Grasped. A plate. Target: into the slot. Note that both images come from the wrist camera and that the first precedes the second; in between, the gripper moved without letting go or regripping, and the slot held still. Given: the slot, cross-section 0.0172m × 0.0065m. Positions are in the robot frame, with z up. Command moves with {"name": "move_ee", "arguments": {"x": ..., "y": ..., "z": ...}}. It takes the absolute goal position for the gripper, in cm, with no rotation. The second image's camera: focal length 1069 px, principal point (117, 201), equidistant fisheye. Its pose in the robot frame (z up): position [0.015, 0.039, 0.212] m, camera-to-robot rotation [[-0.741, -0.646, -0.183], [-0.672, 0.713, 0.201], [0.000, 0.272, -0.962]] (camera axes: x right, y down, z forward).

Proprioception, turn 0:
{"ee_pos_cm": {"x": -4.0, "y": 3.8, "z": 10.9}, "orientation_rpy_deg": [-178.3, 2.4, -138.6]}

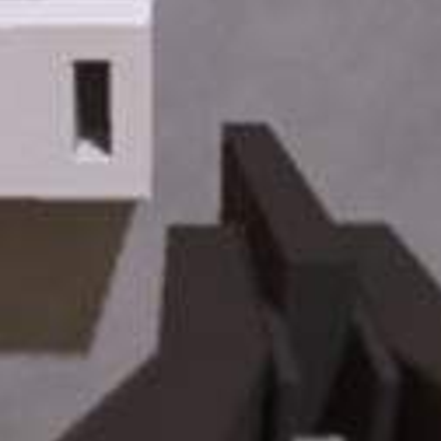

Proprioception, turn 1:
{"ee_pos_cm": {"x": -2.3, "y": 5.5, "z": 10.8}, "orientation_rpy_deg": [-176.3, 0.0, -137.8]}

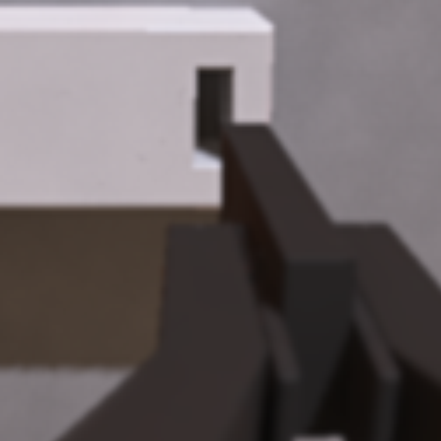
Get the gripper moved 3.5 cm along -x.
{"name": "move_ee", "arguments": {"x": -5.8, "y": 5.5, "z": 10.8}}
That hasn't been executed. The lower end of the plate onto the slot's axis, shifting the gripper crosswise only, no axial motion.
{"name": "move_ee", "arguments": {"x": -2.3, "y": 5.5, "z": 10.8}}
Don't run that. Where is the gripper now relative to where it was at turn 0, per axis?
{"x": 1.7, "y": 1.7, "z": -0.1}
